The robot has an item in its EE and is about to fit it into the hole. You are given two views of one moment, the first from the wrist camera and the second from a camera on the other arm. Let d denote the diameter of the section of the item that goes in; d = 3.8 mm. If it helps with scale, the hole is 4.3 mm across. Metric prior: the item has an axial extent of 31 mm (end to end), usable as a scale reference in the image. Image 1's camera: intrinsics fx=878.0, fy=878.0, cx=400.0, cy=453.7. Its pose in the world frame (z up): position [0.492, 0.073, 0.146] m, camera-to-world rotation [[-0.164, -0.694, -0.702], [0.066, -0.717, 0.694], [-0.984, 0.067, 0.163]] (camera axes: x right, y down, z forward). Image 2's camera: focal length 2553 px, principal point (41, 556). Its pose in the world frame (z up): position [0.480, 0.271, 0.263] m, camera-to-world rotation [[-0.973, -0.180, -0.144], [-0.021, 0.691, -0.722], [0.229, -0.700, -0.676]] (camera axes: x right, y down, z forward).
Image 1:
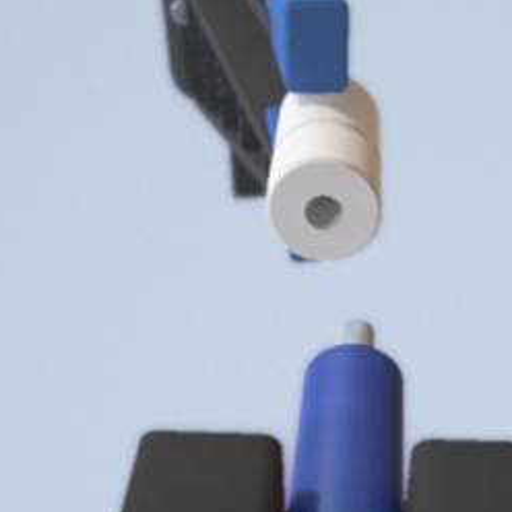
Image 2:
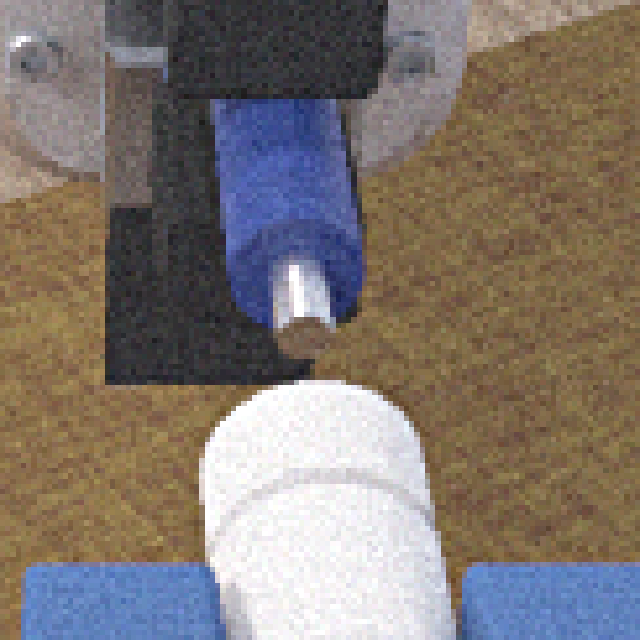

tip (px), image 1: (356, 333)
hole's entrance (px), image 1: (324, 213)
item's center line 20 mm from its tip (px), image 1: (347, 485)
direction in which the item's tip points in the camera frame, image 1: [0.00, -0.71, 0.71]
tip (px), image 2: (305, 338)
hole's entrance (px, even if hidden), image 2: (311, 467)
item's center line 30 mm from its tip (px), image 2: (274, 107)
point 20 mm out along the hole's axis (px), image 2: (285, 283)
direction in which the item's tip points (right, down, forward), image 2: [0.00, 0.64, -0.77]
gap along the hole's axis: 19.6 mm
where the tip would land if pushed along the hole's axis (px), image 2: (332, 520)
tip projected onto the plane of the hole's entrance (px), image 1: (359, 227)
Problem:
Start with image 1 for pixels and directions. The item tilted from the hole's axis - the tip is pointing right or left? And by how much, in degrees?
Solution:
right, 1.3°
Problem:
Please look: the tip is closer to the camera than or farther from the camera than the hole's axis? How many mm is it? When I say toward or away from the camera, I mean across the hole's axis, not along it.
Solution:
farther, 1.4 mm
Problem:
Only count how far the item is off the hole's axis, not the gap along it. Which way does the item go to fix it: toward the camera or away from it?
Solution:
Toward the camera, 1.4 mm.
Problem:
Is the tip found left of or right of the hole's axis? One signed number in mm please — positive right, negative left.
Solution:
4.0
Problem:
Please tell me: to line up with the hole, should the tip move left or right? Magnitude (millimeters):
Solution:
left, 4.0 mm
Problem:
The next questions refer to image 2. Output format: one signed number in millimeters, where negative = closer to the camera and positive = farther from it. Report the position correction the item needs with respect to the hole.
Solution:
-4.1
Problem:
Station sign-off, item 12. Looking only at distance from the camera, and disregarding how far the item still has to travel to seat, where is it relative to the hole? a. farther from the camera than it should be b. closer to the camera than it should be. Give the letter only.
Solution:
a
